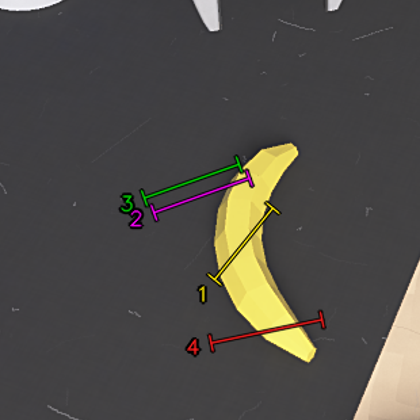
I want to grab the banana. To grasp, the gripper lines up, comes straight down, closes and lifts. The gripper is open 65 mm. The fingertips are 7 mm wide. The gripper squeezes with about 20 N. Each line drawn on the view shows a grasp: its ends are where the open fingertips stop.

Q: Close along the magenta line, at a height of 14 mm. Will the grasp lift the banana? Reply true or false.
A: false
